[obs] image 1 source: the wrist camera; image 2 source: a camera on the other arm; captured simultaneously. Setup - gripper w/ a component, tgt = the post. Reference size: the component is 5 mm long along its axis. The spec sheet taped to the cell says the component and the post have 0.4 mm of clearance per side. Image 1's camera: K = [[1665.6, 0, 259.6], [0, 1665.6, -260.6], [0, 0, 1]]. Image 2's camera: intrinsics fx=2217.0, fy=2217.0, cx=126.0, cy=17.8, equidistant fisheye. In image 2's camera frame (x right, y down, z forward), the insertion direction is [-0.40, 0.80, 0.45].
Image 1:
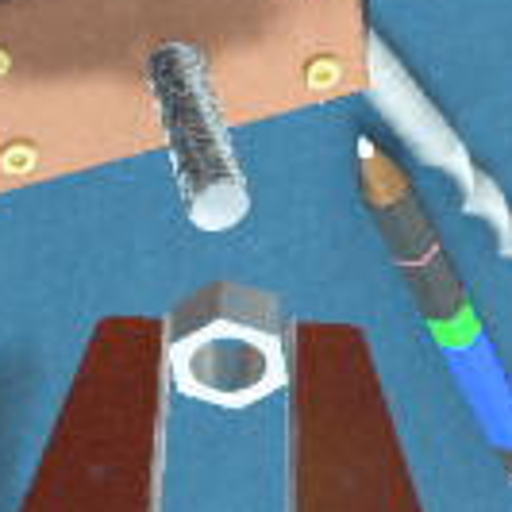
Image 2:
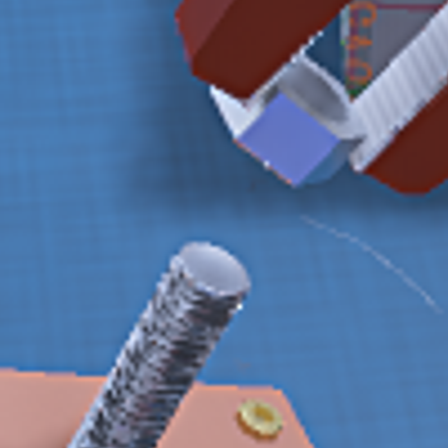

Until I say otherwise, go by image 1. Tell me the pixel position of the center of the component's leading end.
(229, 319)
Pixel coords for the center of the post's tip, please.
(219, 208)
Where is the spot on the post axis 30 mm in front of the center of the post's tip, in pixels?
(306, 481)
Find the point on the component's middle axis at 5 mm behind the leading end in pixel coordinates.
(228, 364)
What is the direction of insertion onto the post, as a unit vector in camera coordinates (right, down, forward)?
[-0.25, -0.47, 0.85]
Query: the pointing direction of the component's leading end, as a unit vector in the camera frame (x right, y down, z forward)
[0.01, -0.47, 0.88]
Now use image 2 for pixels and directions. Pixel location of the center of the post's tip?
(214, 267)
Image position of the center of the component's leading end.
(266, 137)
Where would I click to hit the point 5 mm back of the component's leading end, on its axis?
(311, 89)
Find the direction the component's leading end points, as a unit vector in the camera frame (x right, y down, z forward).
[-0.62, 0.70, 0.35]
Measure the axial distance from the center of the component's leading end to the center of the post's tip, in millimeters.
9.0
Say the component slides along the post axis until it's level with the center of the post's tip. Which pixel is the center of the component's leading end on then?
(213, 231)
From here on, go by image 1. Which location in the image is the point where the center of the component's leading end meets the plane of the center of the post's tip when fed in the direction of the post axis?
(207, 246)
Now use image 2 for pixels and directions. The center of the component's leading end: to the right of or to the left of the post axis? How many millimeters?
1.4 mm left
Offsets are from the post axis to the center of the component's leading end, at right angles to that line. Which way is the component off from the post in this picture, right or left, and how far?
Left, 1.4 mm
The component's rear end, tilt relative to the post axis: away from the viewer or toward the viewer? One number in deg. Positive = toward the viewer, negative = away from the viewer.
-7
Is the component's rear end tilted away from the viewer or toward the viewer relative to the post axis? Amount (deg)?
7° away
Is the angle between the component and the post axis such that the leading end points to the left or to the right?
left
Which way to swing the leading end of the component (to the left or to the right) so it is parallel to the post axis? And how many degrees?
13° right
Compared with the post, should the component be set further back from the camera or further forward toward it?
Further forward
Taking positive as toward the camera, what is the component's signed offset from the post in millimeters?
-4.5 mm
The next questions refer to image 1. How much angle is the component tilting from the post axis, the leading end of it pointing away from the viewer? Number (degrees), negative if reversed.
4
